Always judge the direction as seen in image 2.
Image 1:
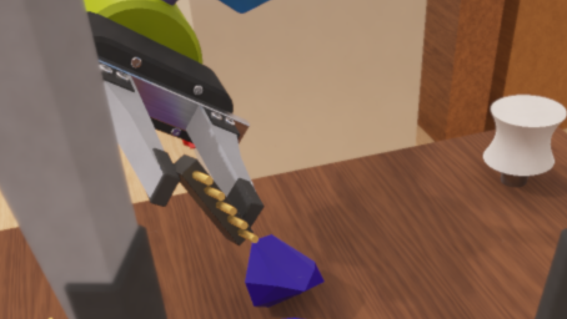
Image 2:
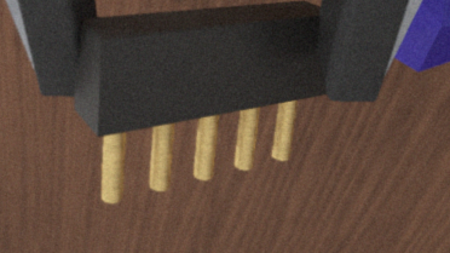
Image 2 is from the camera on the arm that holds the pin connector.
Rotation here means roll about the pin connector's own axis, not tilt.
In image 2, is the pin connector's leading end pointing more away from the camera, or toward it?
away
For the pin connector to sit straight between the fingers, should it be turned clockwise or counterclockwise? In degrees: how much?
clockwise, 31°
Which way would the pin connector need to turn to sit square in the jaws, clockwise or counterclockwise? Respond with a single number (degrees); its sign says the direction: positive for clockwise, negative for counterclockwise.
+31
